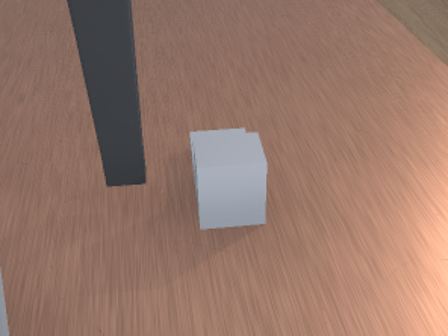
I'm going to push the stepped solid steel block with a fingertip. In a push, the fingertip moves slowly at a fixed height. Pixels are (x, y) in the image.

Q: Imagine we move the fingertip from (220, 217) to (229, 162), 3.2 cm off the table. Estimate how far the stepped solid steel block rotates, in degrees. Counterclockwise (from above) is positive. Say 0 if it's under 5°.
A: 0
